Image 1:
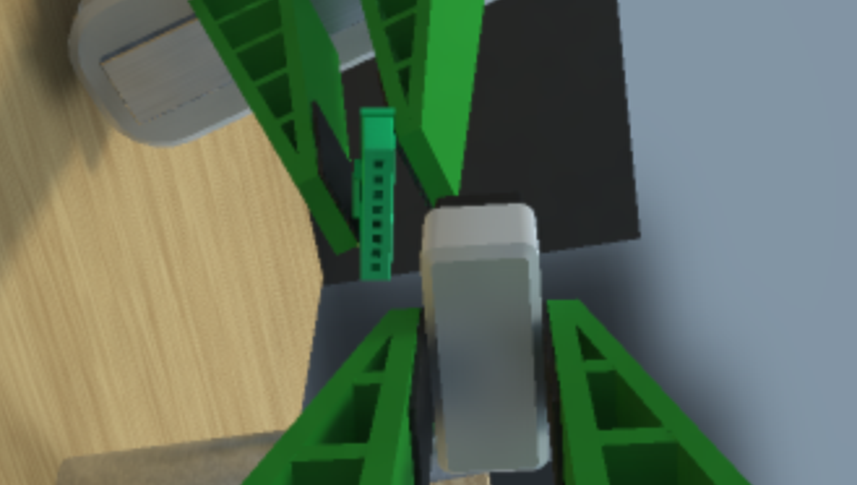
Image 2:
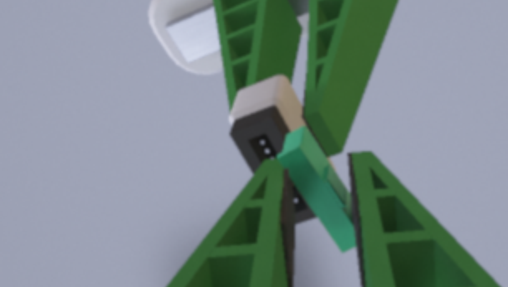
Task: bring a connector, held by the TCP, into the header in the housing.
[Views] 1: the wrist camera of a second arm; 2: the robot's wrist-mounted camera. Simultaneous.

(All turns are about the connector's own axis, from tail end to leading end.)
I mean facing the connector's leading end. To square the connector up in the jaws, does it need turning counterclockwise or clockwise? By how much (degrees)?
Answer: Counterclockwise, 27°
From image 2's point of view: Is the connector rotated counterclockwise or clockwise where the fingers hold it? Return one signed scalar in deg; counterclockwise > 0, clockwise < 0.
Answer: 27
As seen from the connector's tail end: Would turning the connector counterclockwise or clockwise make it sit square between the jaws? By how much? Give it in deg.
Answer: Clockwise, 27°
